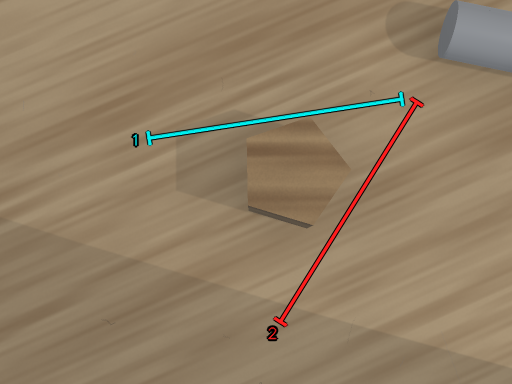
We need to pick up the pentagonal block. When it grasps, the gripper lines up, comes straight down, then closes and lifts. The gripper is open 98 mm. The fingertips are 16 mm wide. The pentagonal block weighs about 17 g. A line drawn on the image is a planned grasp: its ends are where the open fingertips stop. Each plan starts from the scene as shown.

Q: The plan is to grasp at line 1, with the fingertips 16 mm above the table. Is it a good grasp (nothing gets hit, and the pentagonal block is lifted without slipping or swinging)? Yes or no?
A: No

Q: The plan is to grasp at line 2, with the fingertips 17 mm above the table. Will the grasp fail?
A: Yes.
